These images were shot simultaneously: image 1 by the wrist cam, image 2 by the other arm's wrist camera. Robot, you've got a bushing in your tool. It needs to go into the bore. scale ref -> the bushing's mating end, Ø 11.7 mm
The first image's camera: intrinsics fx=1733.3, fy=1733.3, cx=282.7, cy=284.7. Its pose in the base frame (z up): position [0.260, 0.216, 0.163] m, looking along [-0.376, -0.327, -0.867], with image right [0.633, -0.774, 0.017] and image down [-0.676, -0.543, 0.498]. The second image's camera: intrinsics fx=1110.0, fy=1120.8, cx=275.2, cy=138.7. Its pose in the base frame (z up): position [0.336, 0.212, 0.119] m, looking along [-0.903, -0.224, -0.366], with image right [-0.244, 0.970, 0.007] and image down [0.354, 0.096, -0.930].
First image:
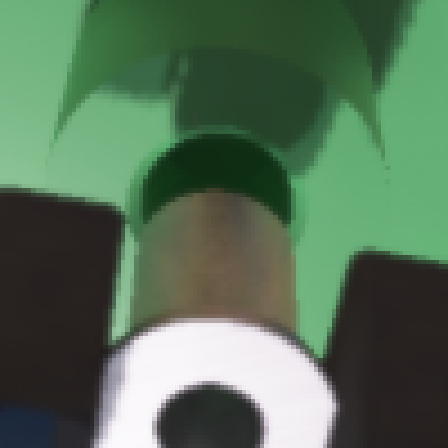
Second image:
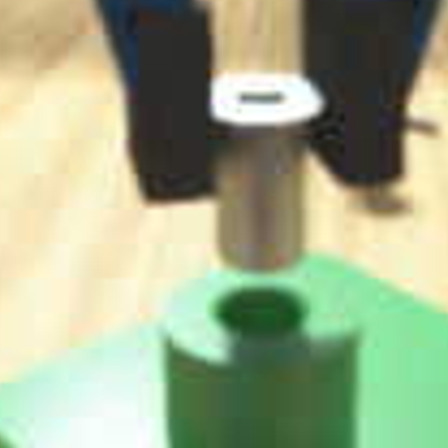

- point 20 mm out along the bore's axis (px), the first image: [212, 346]
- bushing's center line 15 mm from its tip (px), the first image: [211, 373]
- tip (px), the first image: [215, 262]
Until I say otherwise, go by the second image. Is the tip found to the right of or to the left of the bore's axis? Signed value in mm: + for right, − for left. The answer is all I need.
0
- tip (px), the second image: [261, 254]
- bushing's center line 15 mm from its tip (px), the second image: [261, 146]
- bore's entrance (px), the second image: [261, 309]
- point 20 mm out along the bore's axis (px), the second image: [261, 170]
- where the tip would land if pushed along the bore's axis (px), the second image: [261, 309]
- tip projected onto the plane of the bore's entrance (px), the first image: [216, 210]
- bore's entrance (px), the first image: [217, 209]
